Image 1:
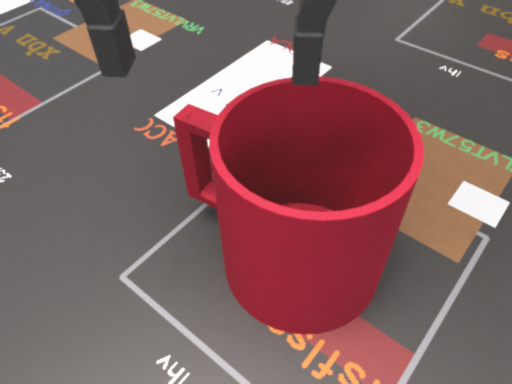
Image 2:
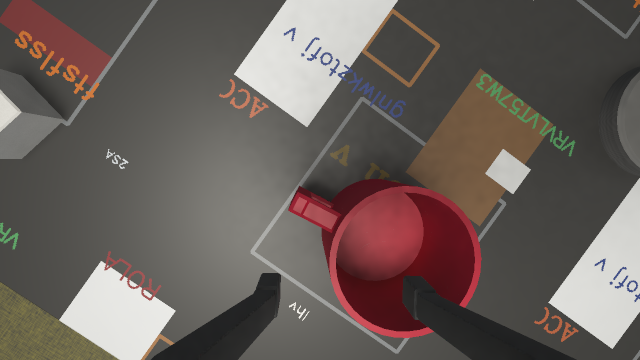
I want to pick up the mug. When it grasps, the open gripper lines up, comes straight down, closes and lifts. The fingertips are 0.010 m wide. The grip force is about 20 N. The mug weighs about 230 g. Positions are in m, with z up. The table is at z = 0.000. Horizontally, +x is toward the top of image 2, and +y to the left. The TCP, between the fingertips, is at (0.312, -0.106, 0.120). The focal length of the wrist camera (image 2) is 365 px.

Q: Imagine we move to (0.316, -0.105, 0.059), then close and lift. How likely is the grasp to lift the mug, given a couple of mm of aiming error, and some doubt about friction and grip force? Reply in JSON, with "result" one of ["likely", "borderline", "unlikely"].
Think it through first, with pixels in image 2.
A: Open fingertips: (285, 247) and (374, 249)
Their height above the table: 0.059 m
Way in: clear.
The fingers overlap it by 0.031 m from their tips.
Width at the pads: 0.003 m
Once gripped, the pads press on it head-on.
Weight: about 230 g
Center of mass: (377, 238), 0.034 m horizontally from the middle of where it's gripped
The pads can hold that.
Answer: {"result": "likely"}

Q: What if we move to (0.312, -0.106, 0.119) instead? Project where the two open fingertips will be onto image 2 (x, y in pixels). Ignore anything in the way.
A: (280, 286) and (401, 288)

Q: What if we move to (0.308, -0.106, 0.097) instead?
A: (283, 279) and (390, 281)
